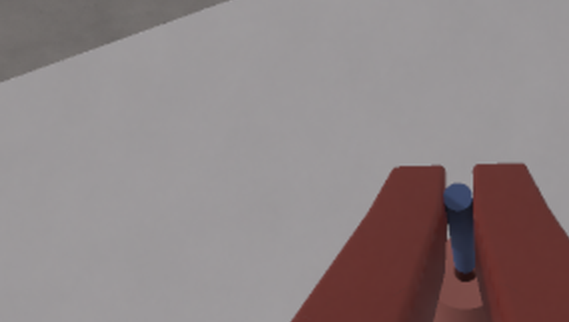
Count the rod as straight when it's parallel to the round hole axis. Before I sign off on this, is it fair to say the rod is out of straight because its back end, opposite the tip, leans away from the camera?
No
